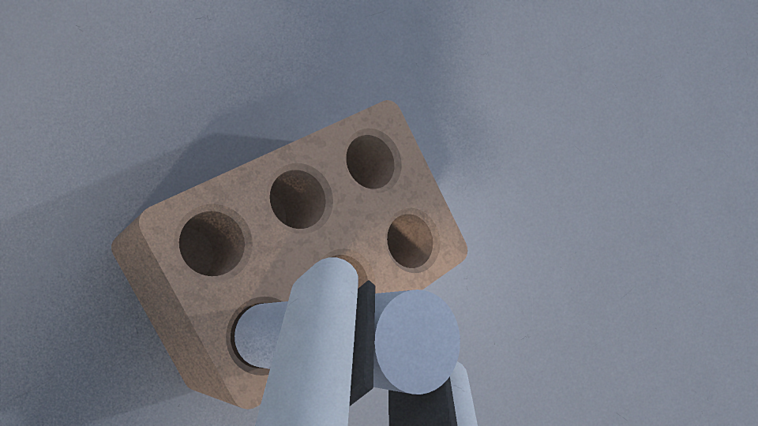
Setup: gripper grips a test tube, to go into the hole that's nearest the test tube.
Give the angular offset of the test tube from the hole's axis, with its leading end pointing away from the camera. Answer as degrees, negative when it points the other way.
0
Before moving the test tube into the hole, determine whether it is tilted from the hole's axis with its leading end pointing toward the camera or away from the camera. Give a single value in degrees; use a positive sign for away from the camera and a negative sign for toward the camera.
0
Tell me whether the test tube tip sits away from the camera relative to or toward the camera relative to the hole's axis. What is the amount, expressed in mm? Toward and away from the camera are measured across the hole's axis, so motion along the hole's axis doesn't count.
0.0 mm
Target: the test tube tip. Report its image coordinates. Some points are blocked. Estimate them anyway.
[264, 335]
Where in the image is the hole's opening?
[264, 335]
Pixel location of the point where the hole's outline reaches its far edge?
[294, 336]
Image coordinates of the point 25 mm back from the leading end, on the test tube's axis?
[296, 336]
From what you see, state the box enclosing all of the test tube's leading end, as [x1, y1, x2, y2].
[237, 306, 290, 363]
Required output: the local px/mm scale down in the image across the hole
3.4
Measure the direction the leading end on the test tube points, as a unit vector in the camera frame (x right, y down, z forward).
[-0.50, 0.16, 0.85]
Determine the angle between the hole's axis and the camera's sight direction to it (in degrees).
20°
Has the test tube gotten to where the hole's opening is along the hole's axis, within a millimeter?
Yes
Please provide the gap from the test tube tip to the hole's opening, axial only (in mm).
0.2 mm
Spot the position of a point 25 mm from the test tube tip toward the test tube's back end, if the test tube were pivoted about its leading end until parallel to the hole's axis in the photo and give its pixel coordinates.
[296, 336]
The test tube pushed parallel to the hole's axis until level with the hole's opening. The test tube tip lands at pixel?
[264, 335]
